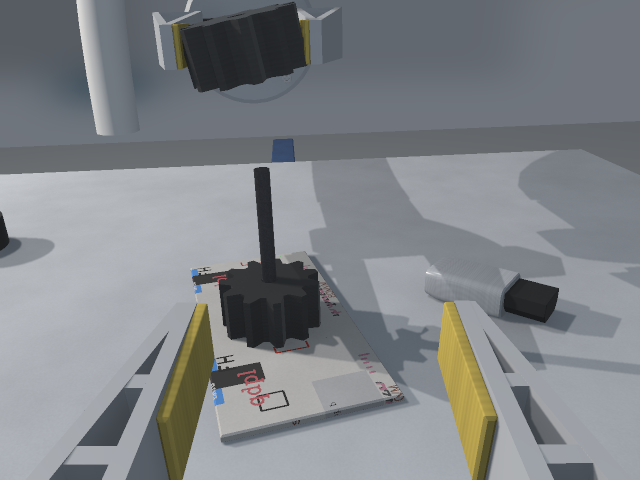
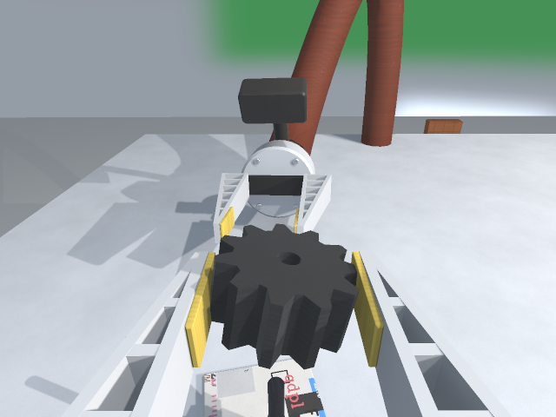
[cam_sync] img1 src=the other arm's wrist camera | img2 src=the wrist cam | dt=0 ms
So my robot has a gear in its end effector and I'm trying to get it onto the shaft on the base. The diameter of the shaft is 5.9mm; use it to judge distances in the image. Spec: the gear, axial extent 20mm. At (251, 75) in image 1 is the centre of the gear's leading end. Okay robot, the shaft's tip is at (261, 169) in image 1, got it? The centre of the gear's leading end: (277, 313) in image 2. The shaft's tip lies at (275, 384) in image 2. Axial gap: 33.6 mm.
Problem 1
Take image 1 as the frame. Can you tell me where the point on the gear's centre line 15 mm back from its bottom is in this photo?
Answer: (240, 30)
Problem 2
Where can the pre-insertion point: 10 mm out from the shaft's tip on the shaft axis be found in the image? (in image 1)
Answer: (259, 142)
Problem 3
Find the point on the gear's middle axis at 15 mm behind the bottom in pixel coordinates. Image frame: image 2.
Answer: (286, 272)
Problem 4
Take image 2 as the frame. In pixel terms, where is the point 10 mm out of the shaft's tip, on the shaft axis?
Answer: (275, 364)
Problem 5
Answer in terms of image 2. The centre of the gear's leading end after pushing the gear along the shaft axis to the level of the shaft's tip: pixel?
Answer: (279, 385)
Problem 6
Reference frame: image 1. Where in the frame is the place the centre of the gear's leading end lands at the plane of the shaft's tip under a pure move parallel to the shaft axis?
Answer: (258, 168)
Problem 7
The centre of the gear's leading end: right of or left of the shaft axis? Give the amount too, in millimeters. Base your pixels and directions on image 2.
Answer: right, 1.1 mm
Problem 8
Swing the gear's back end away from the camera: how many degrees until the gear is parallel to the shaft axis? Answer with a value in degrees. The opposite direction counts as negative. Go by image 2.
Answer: -3
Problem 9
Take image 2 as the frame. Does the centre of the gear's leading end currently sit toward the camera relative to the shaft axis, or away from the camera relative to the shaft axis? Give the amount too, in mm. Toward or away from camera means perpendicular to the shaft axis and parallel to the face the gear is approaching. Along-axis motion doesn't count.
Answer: toward, 0.5 mm
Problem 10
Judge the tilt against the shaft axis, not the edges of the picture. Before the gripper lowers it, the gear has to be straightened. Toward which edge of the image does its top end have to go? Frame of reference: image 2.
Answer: Left
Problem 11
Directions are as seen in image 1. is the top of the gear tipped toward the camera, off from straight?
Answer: yes
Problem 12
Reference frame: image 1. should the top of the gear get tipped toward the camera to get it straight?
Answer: no
